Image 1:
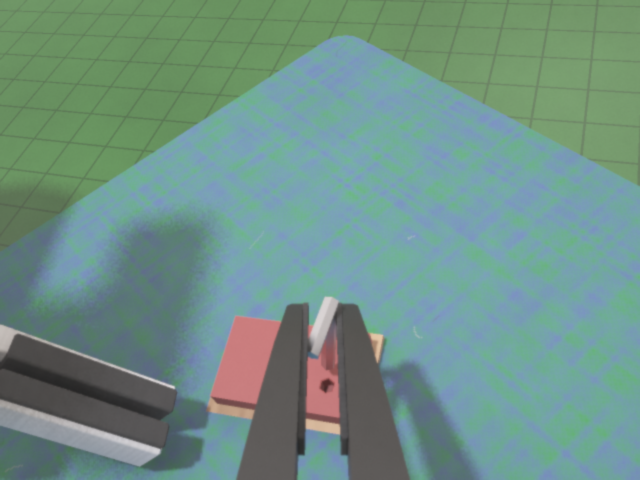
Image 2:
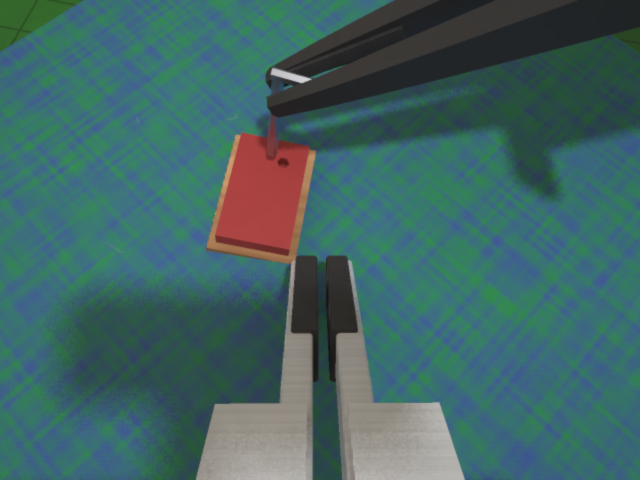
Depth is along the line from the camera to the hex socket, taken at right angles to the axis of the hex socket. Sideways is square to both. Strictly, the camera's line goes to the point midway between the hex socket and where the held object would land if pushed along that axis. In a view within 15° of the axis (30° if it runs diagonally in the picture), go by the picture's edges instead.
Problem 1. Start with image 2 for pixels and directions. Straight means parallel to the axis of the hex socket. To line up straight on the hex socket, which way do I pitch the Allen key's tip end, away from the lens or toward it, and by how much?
Away from the lens, 11°
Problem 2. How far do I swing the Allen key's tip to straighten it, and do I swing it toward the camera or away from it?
11°, away from the camera
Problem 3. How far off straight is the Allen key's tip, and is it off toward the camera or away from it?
11°, toward the camera
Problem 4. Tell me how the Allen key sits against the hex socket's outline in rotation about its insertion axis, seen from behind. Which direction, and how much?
Clockwise, 7 degrees
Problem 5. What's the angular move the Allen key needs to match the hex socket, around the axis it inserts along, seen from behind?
7 degrees counterclockwise
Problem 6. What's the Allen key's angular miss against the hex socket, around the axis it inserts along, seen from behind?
7 degrees clockwise
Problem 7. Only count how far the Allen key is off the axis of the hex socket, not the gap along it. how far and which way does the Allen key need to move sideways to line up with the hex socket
3.9 mm right
